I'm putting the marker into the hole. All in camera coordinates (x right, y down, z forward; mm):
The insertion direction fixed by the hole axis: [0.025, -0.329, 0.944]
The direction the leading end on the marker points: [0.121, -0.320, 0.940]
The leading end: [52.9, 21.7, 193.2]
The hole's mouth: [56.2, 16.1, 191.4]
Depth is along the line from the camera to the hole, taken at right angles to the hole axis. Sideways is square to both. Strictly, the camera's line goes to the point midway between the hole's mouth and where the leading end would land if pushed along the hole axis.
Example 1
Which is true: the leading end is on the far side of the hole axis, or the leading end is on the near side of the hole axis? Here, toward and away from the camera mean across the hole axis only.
Far side
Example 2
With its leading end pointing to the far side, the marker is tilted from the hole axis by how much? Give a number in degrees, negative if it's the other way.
3
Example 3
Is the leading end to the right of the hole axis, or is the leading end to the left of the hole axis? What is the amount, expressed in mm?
5.9 mm left
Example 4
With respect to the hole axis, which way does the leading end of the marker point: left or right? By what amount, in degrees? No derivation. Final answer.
4° right
